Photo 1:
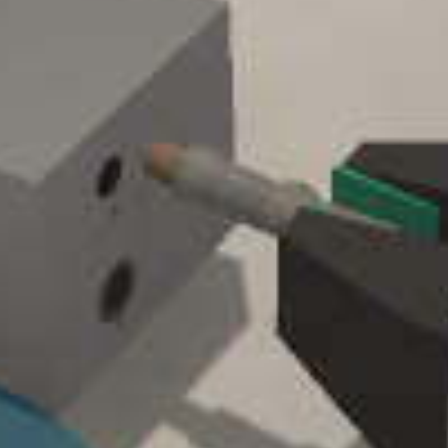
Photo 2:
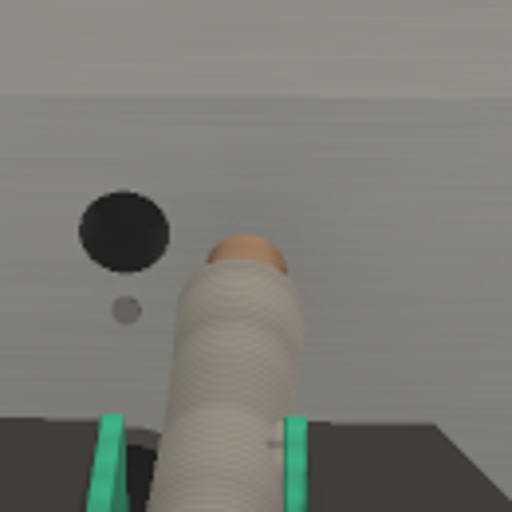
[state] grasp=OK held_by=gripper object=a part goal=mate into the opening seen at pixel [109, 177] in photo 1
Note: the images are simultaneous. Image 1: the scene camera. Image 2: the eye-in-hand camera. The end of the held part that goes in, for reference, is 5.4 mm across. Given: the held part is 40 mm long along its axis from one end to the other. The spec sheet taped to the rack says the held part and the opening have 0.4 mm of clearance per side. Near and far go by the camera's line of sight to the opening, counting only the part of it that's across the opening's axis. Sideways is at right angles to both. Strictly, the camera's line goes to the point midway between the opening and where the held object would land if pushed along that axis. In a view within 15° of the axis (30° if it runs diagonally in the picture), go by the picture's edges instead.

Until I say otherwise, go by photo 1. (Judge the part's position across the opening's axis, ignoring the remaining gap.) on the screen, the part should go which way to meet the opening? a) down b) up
a
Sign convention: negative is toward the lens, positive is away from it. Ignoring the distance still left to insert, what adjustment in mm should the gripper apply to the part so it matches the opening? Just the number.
-7.1
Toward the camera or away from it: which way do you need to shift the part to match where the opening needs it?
Toward
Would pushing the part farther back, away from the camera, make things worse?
Yes
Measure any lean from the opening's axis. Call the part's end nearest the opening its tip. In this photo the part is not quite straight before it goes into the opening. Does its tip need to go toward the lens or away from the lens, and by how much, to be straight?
Toward the lens, 2°
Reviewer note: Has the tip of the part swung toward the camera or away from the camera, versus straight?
The tip has swung 2° away from the camera.
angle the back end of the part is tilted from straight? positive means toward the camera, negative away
+2°
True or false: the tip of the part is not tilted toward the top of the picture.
False
